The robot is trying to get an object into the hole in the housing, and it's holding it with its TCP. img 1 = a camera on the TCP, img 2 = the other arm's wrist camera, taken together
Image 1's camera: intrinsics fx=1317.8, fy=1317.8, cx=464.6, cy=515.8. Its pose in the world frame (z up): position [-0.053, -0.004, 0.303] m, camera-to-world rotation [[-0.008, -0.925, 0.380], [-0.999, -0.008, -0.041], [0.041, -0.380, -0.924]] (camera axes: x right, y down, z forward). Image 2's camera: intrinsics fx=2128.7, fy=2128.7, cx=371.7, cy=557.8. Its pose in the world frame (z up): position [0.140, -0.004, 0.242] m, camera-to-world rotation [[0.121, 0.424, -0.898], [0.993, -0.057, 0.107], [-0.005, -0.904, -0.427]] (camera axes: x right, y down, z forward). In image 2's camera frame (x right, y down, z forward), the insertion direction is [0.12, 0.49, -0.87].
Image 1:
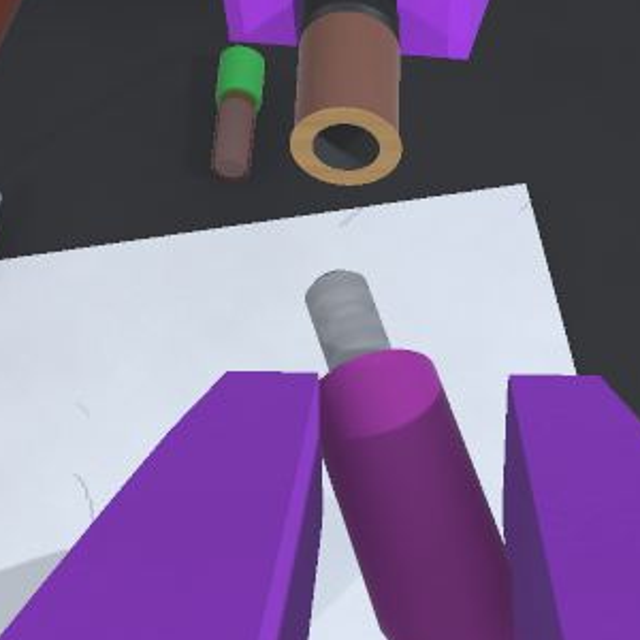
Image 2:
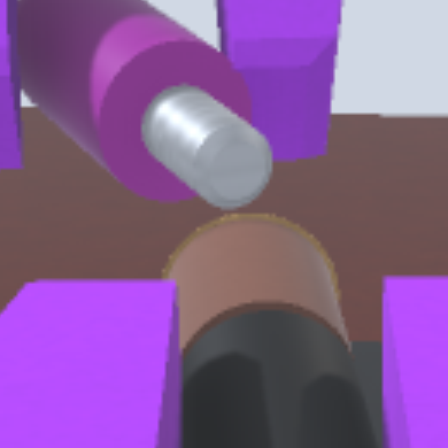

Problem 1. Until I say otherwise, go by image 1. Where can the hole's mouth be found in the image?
(346, 147)

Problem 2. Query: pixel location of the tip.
(333, 284)

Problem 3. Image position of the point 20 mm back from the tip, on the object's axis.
(405, 483)

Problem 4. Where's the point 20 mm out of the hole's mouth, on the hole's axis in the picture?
(339, 328)

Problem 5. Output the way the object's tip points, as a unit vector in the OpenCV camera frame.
[-0.32, -0.86, 0.40]

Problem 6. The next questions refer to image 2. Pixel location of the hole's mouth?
(249, 299)

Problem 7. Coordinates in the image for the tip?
(237, 170)

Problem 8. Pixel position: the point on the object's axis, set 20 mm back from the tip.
(131, 86)

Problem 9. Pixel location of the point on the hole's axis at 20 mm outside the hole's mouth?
(227, 181)

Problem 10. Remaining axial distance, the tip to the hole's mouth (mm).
16.8 mm

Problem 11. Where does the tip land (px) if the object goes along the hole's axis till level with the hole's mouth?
(257, 268)

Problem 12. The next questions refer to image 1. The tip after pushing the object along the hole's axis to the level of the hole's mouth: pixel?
(339, 133)

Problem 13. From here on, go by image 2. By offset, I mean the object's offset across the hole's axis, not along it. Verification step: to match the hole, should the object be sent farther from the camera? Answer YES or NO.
YES

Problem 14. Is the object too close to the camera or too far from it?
Too close

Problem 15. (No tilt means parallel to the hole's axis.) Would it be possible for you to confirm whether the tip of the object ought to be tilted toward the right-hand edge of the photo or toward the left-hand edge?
It ought to be tilted toward the left-hand edge.

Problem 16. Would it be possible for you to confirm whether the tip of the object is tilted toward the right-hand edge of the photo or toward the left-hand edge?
It is tilted toward the right-hand edge.
